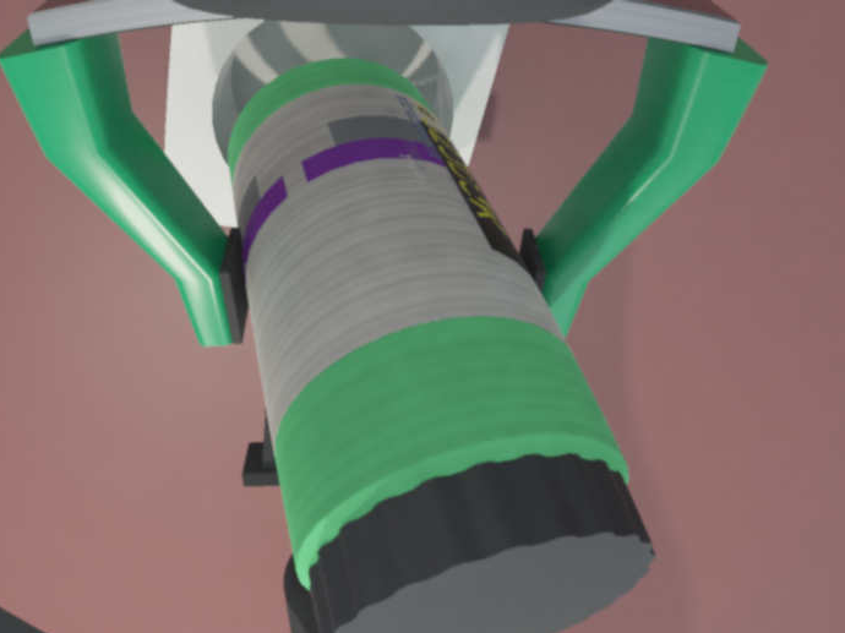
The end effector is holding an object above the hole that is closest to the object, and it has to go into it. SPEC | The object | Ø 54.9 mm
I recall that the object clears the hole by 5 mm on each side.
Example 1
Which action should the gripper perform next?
Tilt the object's tail end 12 deg left and 9 deg to the near side, pivoting on its leading end. Move the object 6.6 mm to the near side. Then slide it straight in.
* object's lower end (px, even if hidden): (332, 148)
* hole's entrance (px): (332, 117)
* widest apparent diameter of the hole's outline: 241 px
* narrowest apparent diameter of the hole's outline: 218 px
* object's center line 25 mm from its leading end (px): (351, 200)
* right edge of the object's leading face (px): (424, 144)
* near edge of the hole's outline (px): (339, 1)
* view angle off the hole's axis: 19 deg
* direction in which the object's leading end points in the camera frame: [-0.22, -0.83, 0.51]
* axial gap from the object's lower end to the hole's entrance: 6.7 mm
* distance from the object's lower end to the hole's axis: 6.7 mm
